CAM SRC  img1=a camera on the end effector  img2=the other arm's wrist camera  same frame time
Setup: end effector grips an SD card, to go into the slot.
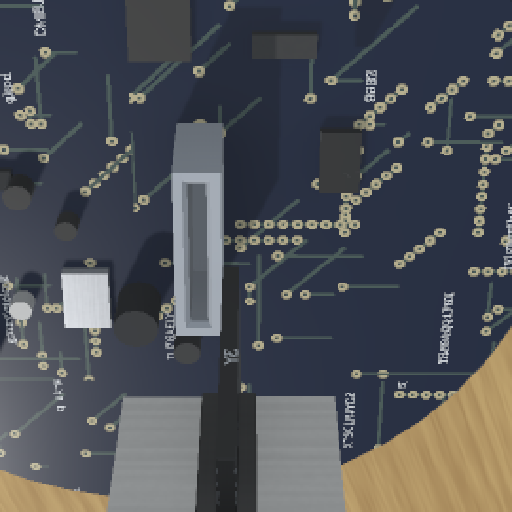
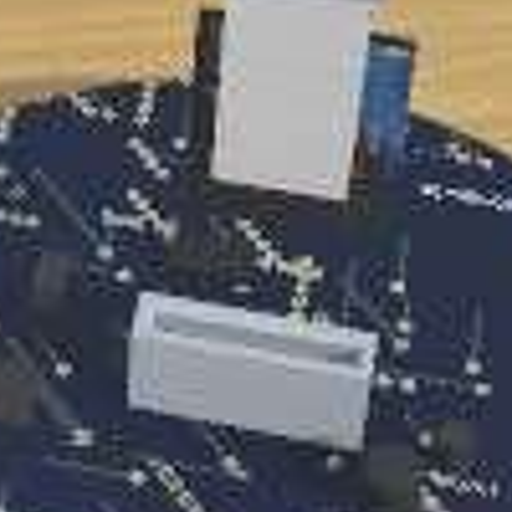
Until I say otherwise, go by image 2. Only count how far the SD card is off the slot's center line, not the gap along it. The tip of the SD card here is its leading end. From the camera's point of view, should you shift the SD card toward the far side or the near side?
The near side

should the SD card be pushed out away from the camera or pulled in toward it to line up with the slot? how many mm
pulled in toward the camera, 5.1 mm

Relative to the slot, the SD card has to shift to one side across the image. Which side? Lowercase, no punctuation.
left
